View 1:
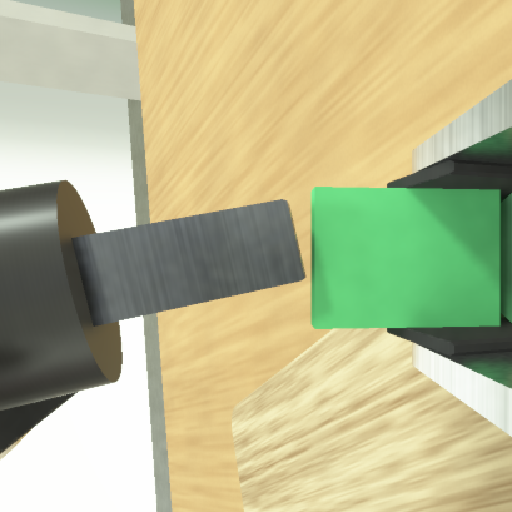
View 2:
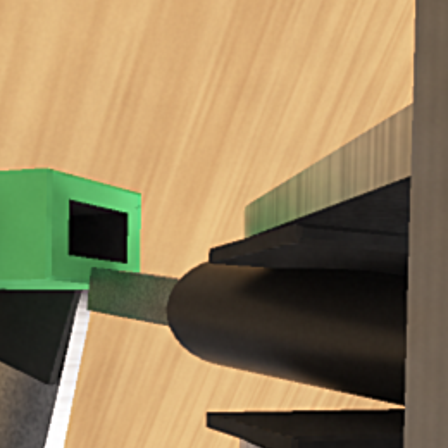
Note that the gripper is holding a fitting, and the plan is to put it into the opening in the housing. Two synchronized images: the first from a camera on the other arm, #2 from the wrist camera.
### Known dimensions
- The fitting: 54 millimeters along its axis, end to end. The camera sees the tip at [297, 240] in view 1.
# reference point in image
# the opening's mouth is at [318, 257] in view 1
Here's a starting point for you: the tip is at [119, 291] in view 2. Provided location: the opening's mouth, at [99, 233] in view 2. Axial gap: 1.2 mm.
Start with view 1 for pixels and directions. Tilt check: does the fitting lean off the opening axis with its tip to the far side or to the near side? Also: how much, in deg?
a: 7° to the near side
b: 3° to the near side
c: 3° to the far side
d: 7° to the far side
d
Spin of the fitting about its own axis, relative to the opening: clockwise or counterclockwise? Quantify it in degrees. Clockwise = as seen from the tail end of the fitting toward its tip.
0°
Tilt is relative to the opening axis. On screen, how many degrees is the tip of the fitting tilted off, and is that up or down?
12°, up
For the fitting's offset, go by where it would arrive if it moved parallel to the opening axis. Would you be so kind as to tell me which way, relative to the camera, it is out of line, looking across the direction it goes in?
Toward the camera
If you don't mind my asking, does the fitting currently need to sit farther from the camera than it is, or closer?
farther
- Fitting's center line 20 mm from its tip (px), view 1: [70, 286]
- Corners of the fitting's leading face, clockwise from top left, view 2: [90, 267], [149, 274], [145, 313], [86, 309]
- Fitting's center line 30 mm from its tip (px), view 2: [342, 329]
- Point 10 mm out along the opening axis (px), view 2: [179, 230]
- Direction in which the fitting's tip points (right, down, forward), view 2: [-0.82, -0.16, 0.56]
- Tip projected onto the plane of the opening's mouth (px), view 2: [109, 291]
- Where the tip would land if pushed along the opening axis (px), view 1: [309, 240]
